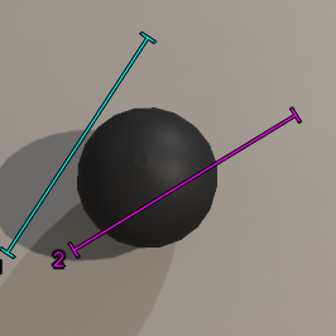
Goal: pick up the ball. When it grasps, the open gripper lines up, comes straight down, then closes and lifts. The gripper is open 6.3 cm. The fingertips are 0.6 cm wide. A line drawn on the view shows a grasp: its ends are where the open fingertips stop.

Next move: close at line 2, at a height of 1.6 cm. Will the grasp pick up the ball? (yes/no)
yes
